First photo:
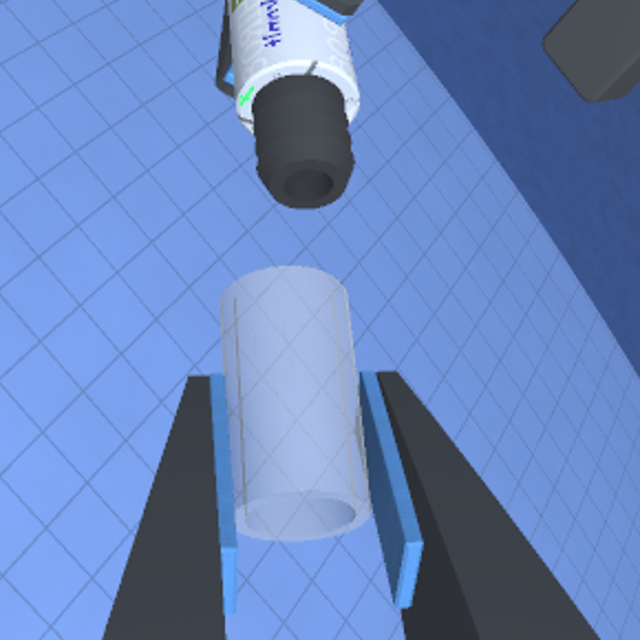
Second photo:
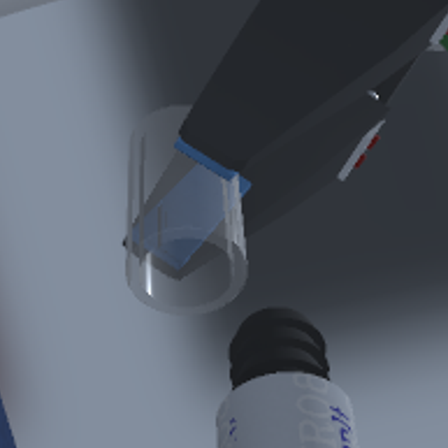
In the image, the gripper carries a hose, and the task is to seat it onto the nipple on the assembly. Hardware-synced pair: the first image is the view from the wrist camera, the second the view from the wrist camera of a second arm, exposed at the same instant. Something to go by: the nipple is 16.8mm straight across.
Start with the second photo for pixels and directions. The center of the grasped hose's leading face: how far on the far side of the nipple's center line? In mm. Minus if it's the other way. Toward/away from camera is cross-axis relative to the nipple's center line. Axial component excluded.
-3
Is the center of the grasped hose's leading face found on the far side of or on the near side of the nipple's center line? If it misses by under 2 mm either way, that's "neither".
near side
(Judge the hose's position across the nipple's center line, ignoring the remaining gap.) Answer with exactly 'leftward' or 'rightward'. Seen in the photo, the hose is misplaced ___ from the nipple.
leftward
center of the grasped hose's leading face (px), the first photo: (283, 301)
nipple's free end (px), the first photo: (308, 185)
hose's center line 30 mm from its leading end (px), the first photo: (296, 461)
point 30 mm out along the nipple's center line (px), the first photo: (325, 338)
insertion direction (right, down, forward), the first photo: [-0.02, -0.92, 0.39]
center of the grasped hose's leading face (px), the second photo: (186, 273)
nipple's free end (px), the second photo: (275, 333)
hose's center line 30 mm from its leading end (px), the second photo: (182, 175)
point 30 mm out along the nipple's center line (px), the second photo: (262, 224)
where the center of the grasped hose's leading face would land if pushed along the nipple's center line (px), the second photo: (188, 327)
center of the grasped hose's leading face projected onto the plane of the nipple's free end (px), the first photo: (278, 237)
